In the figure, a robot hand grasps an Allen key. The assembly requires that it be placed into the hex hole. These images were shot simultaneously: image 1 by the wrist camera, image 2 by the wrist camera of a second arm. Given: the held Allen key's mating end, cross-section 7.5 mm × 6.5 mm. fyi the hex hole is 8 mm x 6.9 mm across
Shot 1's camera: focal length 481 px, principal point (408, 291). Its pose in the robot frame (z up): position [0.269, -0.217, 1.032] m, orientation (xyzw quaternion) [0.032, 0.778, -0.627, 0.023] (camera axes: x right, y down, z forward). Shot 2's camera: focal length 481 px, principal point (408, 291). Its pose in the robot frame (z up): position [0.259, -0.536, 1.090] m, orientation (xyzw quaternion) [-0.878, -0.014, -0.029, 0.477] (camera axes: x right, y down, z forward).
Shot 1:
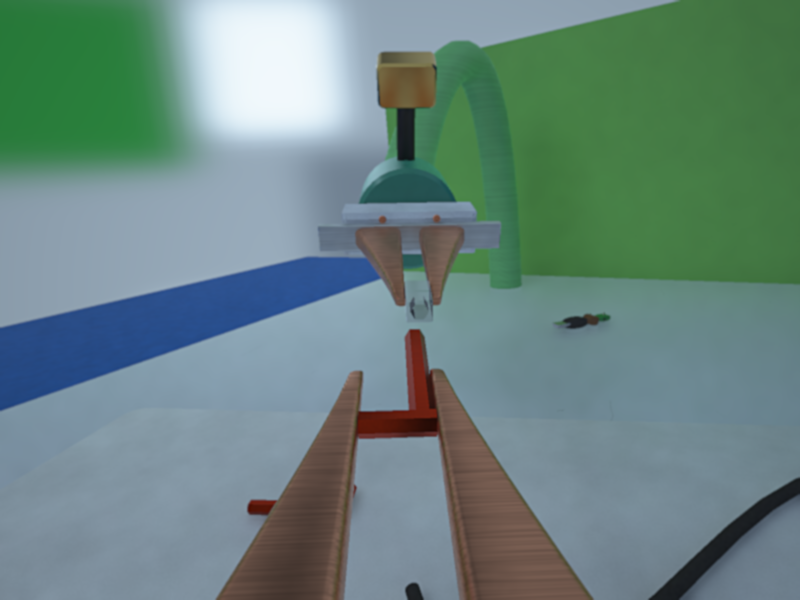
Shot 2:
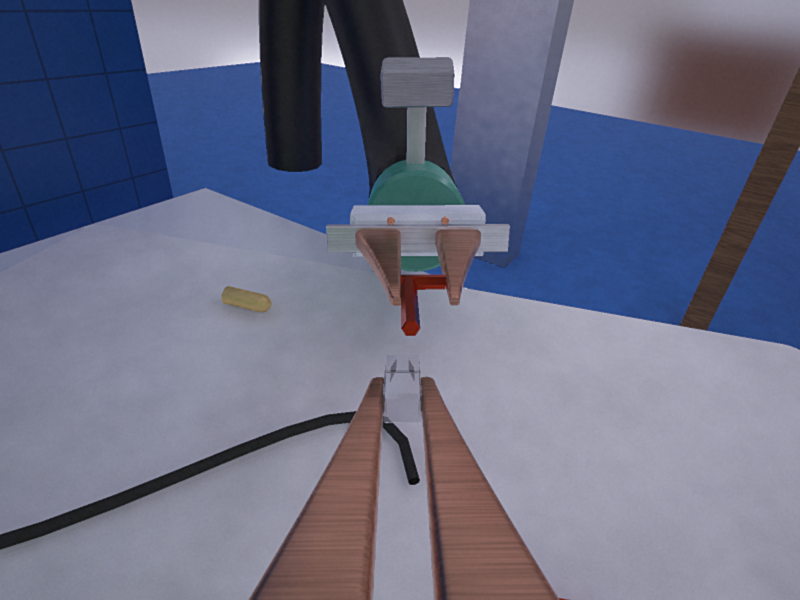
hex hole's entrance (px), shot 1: (419, 312)
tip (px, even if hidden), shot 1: (414, 336)
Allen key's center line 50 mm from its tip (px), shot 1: (422, 422)
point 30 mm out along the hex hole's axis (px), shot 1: (424, 347)
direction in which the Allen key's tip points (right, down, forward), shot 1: [-0.04, -0.39, 0.92]
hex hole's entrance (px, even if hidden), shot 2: (402, 367)
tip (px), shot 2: (410, 329)
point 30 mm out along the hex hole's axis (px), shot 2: (402, 327)
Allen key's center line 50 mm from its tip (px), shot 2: (408, 282)
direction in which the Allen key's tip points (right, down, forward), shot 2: [0.01, 0.38, -0.93]
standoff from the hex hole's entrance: 24.9 mm
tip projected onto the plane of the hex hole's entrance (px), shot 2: (412, 362)
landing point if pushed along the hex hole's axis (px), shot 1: (411, 307)

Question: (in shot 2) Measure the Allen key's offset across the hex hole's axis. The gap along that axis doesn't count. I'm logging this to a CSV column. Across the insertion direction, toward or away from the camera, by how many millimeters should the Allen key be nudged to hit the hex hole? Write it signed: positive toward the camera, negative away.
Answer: -2.0

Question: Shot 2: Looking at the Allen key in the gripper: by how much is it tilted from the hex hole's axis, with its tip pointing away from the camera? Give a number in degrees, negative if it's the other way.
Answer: 0

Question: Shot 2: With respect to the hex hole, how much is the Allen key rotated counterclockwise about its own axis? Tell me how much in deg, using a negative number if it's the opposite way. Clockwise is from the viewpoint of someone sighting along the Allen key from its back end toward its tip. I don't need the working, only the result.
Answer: 0

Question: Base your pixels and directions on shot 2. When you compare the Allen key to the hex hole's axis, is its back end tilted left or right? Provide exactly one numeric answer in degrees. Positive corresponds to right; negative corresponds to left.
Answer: 0

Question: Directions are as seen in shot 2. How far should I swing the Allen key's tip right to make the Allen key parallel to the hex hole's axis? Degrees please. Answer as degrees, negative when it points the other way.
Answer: 0

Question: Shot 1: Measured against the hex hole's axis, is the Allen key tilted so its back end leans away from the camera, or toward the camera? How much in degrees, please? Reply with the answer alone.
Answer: 0°
